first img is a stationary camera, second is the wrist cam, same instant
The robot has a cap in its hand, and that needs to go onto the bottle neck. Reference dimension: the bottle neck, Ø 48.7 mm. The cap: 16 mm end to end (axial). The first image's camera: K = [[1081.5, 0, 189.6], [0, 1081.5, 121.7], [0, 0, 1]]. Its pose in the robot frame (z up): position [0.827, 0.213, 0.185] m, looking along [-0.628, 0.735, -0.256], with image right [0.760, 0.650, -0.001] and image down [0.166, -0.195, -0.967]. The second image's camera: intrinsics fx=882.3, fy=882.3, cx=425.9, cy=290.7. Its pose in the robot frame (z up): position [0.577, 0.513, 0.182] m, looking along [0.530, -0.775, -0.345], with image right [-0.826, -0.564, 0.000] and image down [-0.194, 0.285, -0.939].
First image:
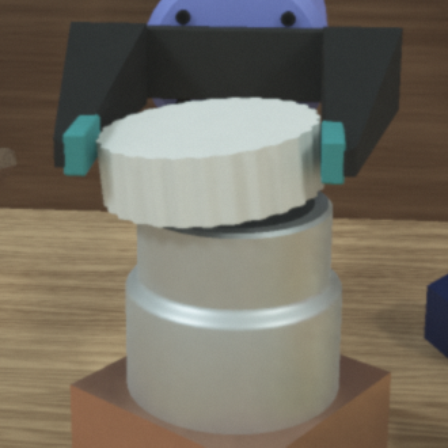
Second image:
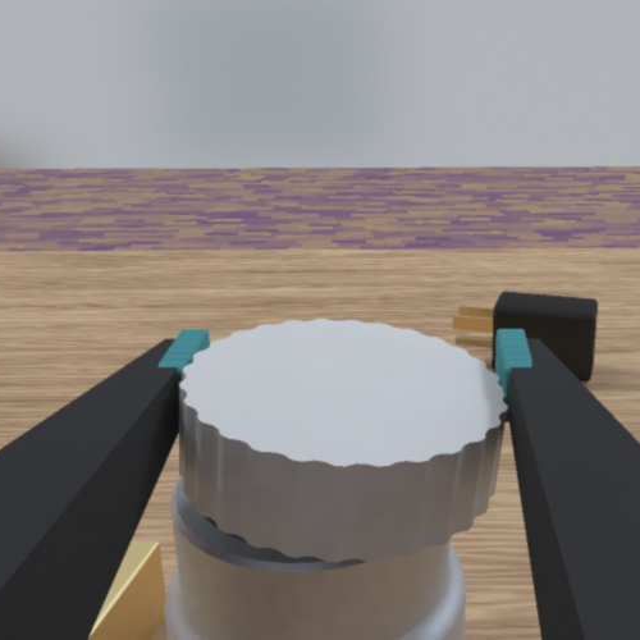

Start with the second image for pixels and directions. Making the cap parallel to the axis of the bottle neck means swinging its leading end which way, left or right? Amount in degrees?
Right, 6°
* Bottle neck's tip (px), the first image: (234, 200)
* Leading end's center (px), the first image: (213, 188)
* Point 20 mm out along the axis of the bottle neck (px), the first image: (235, 122)
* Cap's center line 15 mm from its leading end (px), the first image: (207, 130)
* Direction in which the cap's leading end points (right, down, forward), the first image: [0.10, 0.96, 0.25]
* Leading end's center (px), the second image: (340, 463)
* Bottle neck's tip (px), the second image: (312, 479)
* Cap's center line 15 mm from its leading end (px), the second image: (346, 387)
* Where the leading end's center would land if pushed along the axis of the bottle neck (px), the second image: (341, 478)
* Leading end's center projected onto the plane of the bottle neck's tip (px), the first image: (213, 199)
